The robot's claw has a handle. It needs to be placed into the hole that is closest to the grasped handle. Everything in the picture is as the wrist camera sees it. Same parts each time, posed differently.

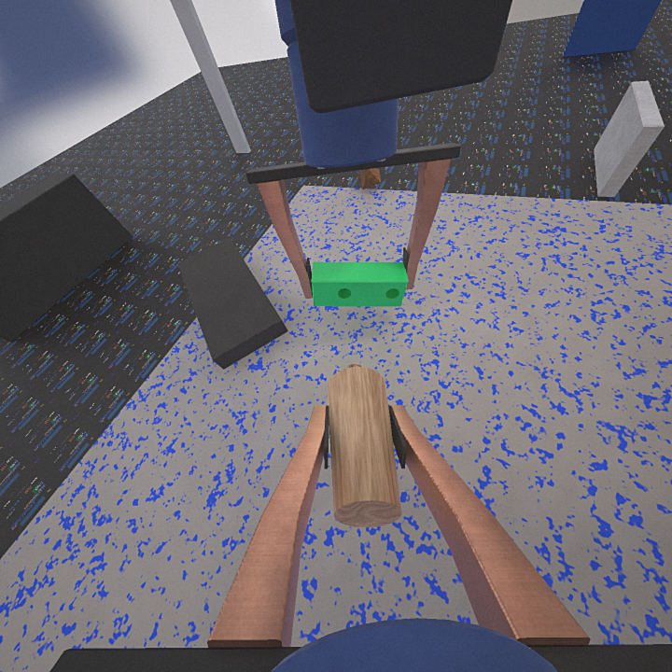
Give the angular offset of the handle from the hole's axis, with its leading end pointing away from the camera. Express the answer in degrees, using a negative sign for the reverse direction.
15
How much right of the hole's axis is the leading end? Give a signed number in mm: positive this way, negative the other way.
5.2
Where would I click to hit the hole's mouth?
(344, 293)
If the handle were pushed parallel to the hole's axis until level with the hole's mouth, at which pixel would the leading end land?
(351, 293)
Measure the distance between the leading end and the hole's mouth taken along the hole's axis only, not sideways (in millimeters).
67.5

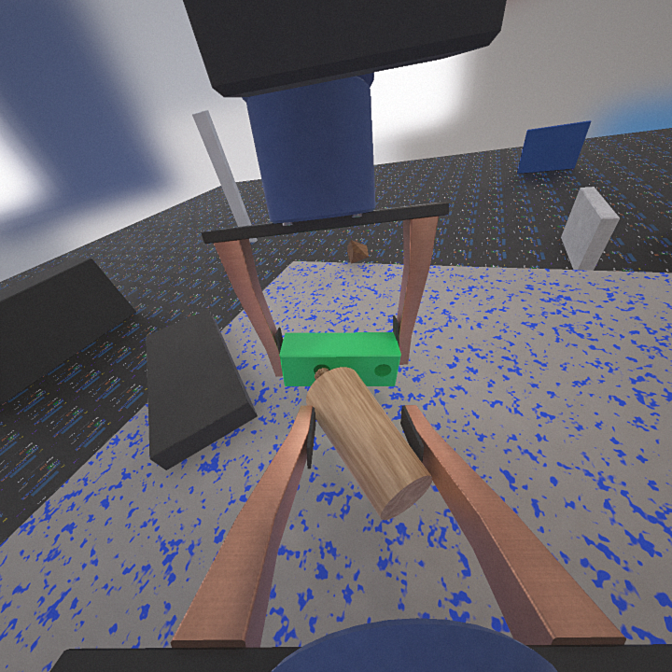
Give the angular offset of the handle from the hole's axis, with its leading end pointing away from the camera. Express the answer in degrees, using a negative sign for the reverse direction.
4
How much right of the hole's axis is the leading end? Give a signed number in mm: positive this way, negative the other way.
-0.1
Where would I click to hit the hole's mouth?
(322, 370)
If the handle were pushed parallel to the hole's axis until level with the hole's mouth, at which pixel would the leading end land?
(321, 370)
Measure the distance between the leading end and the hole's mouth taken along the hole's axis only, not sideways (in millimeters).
2.9

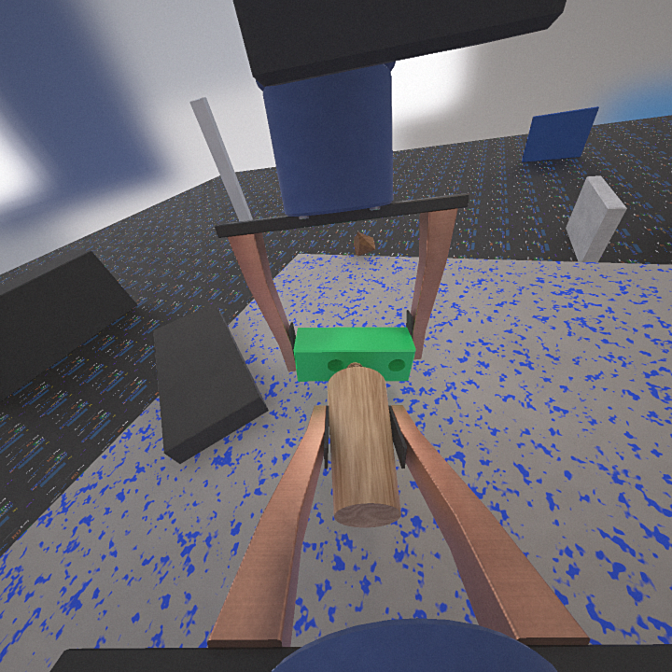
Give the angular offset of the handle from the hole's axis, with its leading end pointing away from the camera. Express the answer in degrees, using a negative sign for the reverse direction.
0
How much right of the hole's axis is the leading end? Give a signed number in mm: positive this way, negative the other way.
11.5
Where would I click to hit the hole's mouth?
(335, 365)
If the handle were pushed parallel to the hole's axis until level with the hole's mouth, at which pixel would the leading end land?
(354, 367)
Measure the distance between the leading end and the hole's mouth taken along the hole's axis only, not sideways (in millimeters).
0.8

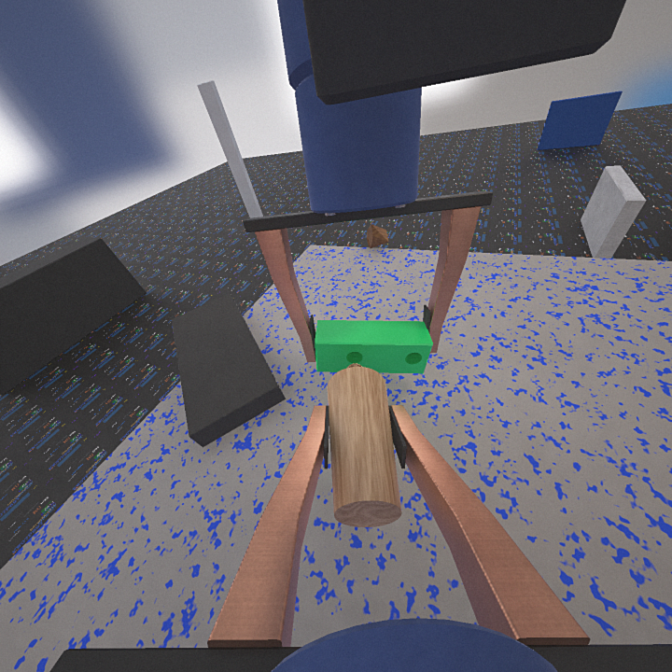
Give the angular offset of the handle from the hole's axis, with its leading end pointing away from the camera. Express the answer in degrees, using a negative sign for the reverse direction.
3
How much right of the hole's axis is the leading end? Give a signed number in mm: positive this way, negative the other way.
-0.2
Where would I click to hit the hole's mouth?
(354, 357)
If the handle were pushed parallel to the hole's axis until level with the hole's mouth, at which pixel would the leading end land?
(354, 359)
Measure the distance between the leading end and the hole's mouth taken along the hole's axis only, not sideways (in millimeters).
8.4

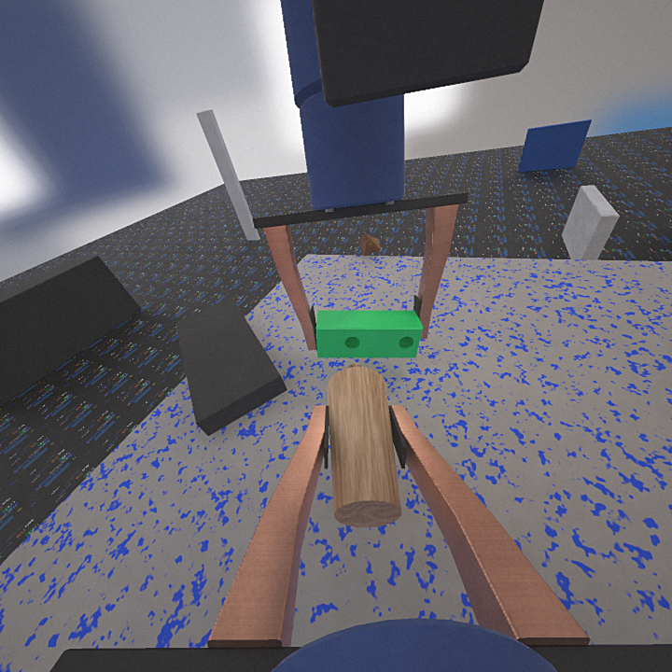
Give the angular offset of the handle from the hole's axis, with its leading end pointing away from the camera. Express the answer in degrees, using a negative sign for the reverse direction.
0
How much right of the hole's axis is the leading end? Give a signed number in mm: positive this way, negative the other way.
0.0
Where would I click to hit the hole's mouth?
(352, 342)
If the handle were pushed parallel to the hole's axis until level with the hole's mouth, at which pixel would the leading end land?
(352, 342)
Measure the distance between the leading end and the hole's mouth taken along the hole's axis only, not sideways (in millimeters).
26.1

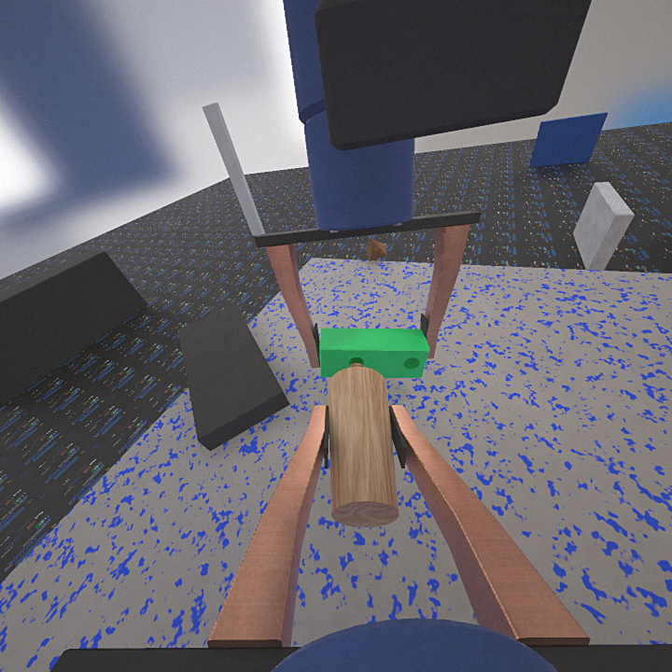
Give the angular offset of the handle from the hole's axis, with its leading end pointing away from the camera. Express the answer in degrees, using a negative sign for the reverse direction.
1
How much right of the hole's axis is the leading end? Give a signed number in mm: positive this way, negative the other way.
-0.5
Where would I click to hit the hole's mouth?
(356, 363)
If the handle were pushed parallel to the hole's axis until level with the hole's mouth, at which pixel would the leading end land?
(355, 353)
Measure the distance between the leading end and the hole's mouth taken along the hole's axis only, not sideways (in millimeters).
14.0
